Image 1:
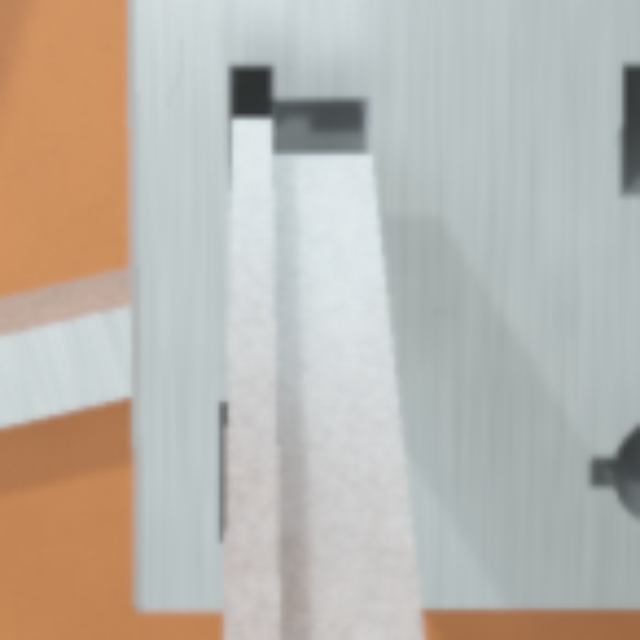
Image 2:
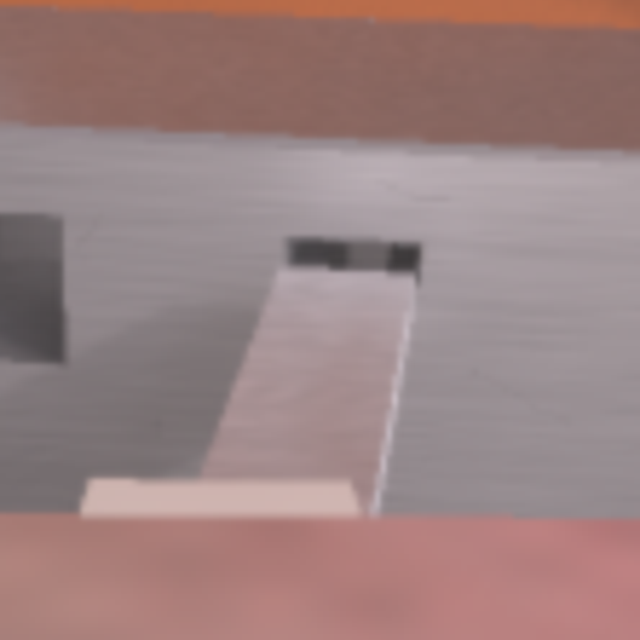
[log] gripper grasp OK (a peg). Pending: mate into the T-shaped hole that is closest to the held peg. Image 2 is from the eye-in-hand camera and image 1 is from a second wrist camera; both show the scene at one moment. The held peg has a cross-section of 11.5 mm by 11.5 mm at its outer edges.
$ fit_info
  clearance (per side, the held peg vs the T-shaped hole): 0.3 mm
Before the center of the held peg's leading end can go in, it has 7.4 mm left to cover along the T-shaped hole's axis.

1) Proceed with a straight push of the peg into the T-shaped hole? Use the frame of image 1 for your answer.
Yes. It's lined up and straight, so guide it straight in.
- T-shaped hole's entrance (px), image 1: (299,131)
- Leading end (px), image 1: (302,182)
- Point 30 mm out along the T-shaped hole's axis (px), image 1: (311,391)
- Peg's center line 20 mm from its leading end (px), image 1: (309,359)
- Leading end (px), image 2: (345,334)
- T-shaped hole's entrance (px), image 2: (349,306)
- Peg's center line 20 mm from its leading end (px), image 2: (323,418)
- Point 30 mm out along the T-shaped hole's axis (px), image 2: (315,430)
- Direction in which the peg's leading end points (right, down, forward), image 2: [0.14, -0.35, 0.93]
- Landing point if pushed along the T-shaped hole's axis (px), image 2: (352,306)
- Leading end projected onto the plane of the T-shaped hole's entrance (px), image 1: (299,128)
